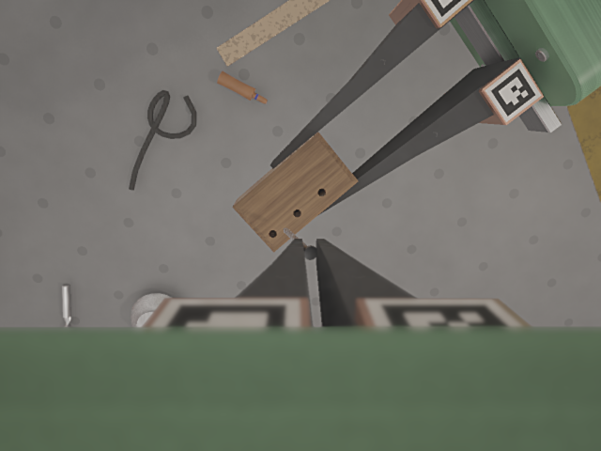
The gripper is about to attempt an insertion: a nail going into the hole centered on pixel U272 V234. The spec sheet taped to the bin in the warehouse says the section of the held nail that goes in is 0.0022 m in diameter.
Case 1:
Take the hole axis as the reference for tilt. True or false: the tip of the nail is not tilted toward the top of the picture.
False
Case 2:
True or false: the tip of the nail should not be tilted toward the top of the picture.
True
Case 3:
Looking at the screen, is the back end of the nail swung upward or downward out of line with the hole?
downward
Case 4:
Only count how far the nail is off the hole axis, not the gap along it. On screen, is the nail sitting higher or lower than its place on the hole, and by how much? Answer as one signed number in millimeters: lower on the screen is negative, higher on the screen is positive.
+3.7 mm
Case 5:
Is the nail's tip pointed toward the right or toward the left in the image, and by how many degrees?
Toward the left, 16°
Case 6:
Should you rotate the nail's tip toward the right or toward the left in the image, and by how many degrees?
Toward the right, 16°
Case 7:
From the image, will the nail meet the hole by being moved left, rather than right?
Yes
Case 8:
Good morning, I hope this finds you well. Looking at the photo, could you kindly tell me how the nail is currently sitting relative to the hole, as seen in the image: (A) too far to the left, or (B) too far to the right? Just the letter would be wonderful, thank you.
B
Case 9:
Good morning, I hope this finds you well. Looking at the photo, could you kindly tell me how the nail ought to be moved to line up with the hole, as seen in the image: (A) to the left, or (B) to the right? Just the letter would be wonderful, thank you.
A
